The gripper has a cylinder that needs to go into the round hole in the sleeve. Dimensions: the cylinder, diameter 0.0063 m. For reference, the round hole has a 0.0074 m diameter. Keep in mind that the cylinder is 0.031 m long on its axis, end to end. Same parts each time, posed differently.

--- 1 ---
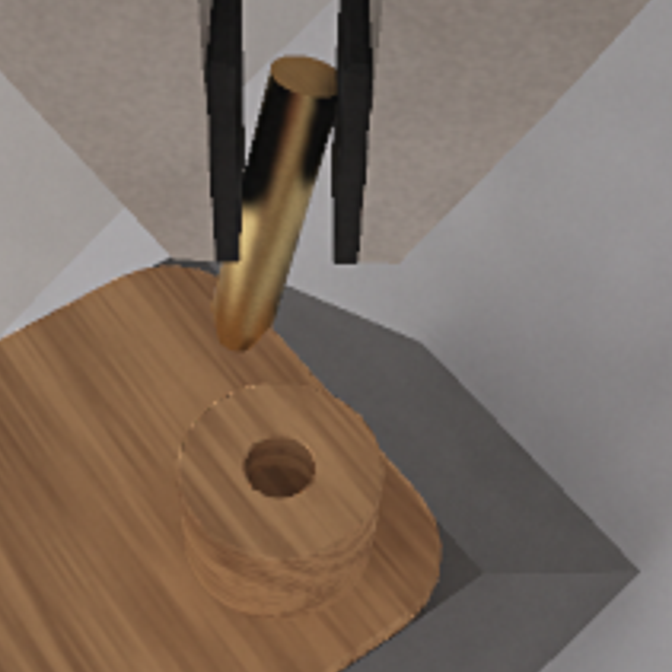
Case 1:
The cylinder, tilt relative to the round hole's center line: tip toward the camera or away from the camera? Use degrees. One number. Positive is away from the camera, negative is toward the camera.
-9.3
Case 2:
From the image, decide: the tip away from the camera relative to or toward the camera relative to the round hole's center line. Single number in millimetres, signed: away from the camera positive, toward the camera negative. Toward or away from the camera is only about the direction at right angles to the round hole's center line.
5.8
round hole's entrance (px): (280, 466)
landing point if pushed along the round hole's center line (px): (239, 420)

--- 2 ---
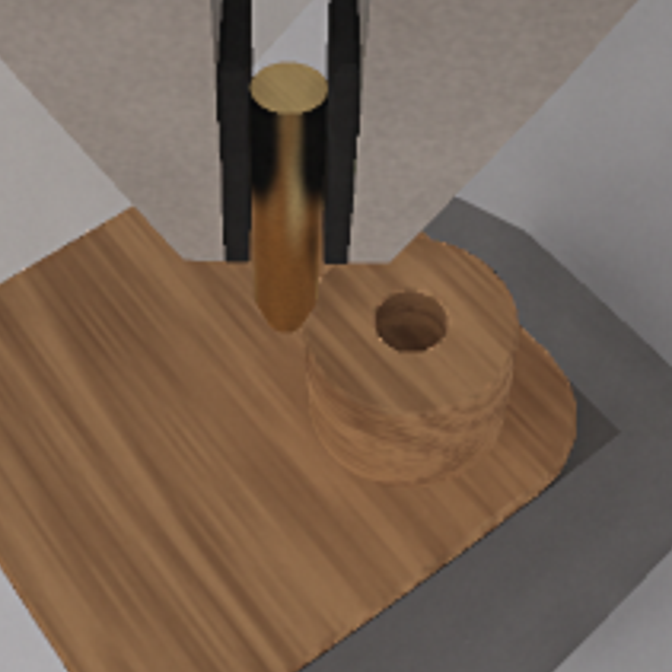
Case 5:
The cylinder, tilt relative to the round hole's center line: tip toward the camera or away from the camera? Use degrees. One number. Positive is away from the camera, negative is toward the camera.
-2.5
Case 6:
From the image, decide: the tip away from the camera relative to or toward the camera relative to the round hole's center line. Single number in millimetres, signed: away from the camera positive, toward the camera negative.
-0.2
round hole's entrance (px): (411, 320)
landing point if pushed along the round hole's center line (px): (286, 327)

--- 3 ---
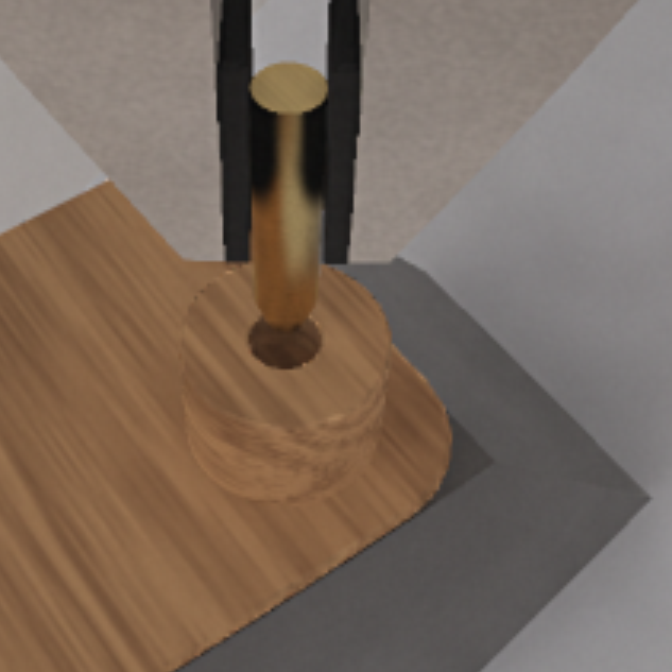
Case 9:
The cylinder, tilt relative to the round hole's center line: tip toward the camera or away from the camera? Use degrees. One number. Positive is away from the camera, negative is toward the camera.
0.0
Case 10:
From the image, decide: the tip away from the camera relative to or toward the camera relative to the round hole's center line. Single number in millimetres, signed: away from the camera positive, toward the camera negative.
0.0
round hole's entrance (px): (285, 338)
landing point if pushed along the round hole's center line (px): (285, 338)

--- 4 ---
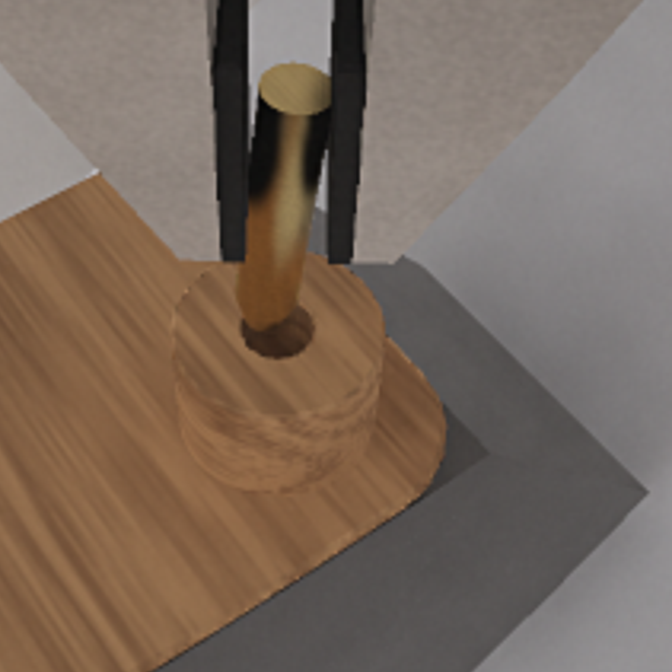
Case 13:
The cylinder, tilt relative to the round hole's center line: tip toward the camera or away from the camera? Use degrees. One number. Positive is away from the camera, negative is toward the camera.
0.3
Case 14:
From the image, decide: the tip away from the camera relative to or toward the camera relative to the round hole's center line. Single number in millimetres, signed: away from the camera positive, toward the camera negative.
-0.3
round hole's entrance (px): (278, 327)
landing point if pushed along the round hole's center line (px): (263, 329)

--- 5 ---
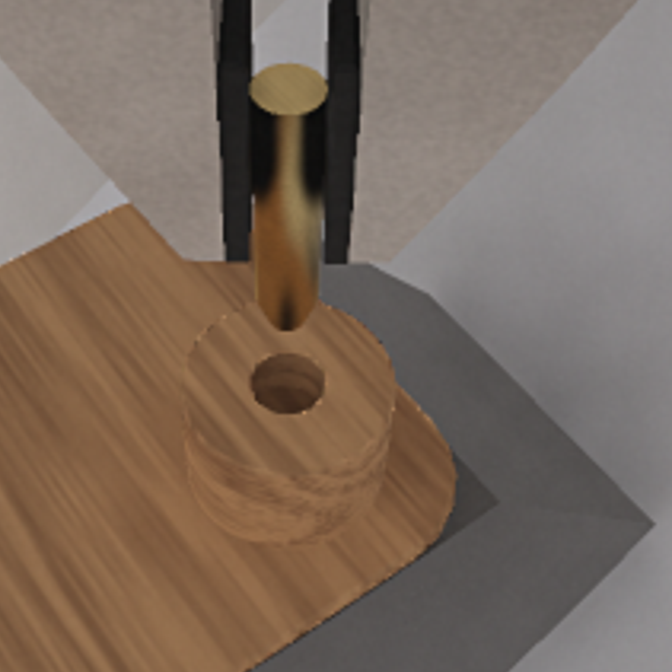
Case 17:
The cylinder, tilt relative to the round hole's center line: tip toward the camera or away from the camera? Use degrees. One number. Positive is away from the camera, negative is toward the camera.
0.6
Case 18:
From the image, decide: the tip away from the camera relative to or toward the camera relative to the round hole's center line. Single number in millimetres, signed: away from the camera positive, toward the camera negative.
4.8
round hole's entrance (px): (287, 381)
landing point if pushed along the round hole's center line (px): (286, 343)

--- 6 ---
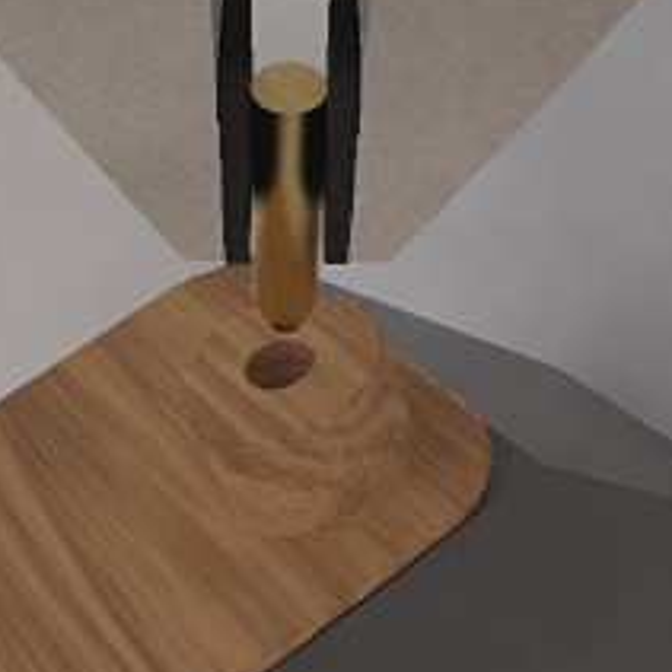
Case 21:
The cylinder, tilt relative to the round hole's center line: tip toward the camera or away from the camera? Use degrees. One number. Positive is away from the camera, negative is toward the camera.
17.1
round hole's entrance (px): (279, 362)
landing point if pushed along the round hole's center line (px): (300, 356)

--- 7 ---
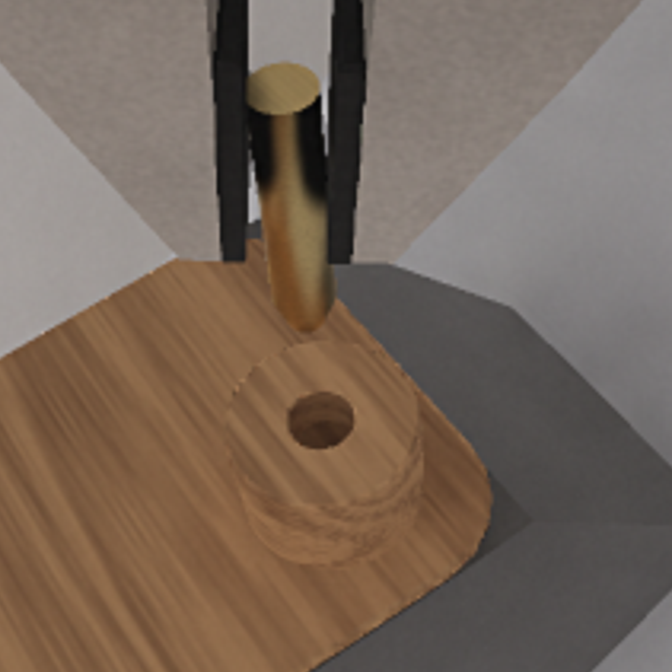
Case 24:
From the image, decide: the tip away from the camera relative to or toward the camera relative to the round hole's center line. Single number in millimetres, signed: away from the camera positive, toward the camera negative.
1.4
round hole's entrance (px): (321, 419)
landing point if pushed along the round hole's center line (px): (322, 407)
